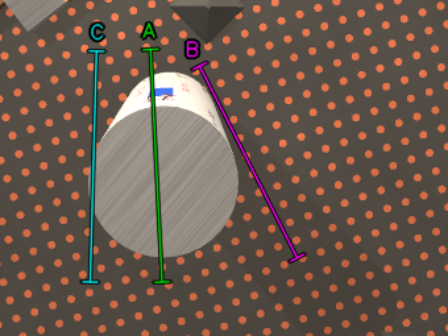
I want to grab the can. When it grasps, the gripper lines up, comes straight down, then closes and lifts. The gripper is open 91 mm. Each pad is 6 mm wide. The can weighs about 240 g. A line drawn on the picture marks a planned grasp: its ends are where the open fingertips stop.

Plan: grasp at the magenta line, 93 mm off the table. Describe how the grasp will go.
A finger catches its edge, and pushes it aside.
